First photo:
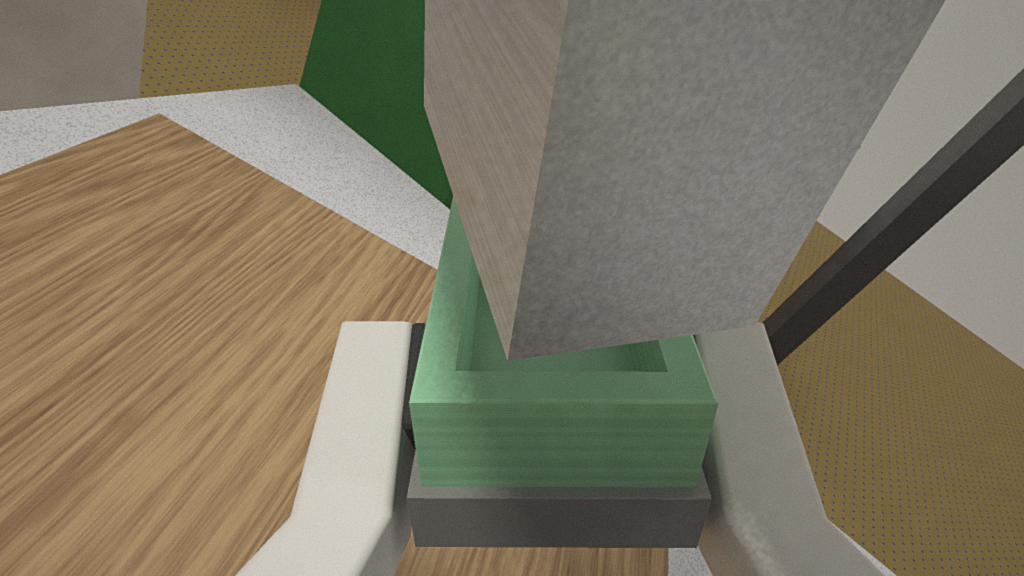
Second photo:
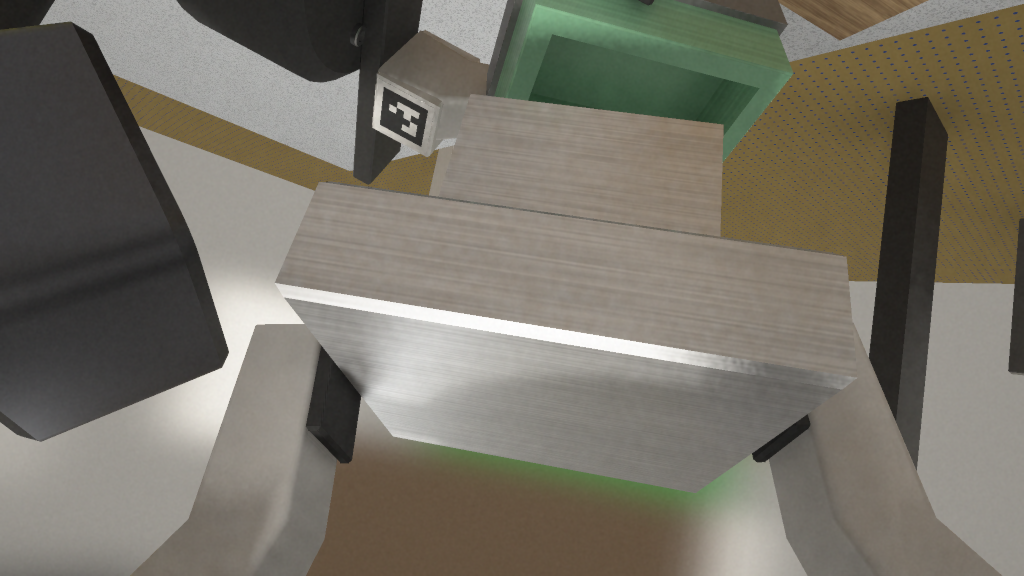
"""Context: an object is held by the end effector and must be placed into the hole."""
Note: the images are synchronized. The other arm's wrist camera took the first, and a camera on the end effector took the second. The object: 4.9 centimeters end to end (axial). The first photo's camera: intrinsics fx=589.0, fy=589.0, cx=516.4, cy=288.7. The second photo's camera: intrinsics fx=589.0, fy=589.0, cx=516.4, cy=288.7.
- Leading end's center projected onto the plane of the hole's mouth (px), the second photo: (583, 97)
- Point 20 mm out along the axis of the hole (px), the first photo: (558, 123)

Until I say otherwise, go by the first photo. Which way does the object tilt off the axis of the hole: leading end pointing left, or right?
Left

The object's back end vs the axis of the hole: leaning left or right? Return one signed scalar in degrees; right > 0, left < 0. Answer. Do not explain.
7.5
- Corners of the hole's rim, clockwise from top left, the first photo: (478, 198), (616, 198), (667, 371), (455, 371)

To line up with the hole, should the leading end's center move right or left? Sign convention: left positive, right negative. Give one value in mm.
0.6
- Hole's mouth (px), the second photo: (633, 110)
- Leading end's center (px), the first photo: (560, 196)

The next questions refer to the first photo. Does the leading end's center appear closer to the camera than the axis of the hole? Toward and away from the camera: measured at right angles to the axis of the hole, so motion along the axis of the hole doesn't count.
Yes
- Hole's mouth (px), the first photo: (552, 266)
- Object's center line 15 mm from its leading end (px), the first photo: (588, 58)
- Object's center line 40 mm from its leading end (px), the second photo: (553, 360)
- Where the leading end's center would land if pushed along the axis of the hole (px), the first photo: (555, 314)

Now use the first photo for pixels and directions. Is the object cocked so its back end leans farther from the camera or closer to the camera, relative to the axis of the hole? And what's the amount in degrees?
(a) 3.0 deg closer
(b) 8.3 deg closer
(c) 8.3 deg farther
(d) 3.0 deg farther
b

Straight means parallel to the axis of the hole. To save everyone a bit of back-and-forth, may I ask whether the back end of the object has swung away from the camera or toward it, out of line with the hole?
Toward

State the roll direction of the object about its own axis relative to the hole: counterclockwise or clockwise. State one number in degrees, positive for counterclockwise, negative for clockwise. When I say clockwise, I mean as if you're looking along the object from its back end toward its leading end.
16.2

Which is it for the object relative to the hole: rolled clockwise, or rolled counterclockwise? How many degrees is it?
Counterclockwise, 16.2 deg
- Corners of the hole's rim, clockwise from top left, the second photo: (552, 34), (759, 88), (697, 170), (517, 130)
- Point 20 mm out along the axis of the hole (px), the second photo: (644, 185)
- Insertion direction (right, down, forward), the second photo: [0.01, -0.84, 0.54]
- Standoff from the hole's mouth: 15.8 mm

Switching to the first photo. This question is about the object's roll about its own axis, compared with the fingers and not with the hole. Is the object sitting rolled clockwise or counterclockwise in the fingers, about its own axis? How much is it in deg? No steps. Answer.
Counterclockwise, 0.6 deg

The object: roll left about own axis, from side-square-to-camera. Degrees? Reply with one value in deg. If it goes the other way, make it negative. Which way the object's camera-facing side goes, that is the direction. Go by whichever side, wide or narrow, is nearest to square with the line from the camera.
-25.1
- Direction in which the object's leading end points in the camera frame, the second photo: [0.19, -0.86, 0.47]
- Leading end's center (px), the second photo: (588, 155)
